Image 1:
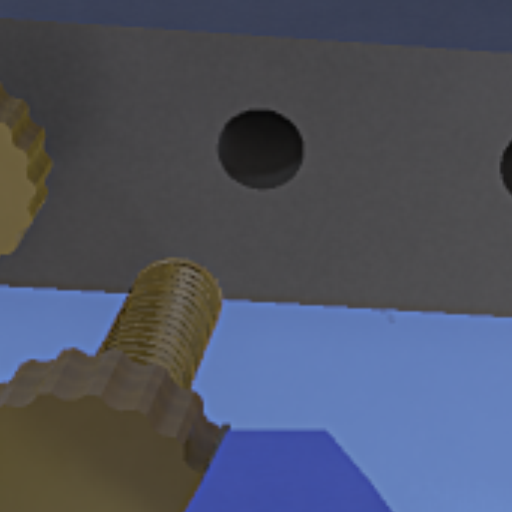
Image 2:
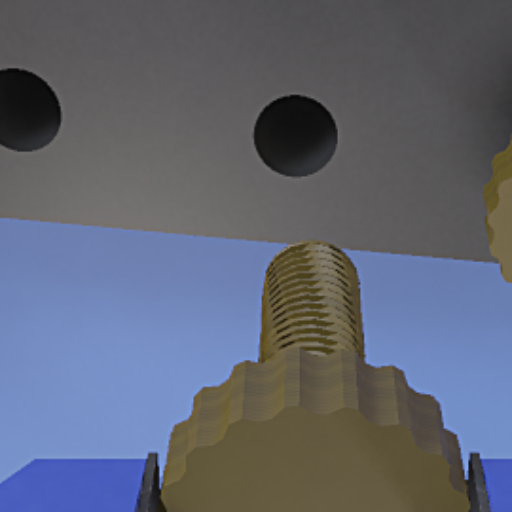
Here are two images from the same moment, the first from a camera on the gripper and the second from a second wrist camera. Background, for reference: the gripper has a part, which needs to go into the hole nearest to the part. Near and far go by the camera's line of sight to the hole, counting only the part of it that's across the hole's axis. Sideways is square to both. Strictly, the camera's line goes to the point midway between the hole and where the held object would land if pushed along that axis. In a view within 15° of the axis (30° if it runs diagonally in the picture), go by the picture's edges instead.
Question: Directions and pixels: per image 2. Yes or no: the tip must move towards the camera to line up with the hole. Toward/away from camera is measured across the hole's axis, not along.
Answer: no
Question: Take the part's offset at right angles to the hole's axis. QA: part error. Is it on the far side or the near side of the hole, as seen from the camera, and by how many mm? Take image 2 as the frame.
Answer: Near side, 0.7 mm
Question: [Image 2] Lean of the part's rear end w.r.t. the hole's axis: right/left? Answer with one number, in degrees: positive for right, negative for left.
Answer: +2
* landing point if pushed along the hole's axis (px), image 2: (320, 131)
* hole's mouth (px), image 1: (260, 149)
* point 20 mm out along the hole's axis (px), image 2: (287, 218)
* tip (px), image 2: (311, 282)
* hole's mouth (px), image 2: (295, 136)
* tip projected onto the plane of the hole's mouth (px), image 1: (235, 154)
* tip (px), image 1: (177, 298)
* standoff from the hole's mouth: 33.6 mm
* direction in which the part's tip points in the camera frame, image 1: [0.00, -0.29, 0.96]
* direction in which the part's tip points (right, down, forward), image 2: [0.00, -0.60, 0.80]
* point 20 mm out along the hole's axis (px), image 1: (231, 228)
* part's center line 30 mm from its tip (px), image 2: (313, 497)
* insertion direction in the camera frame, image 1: [-0.03, -0.28, 0.96]
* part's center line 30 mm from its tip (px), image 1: (90, 484)
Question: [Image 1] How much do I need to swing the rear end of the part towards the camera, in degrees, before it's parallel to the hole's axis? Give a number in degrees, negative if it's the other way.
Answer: +1
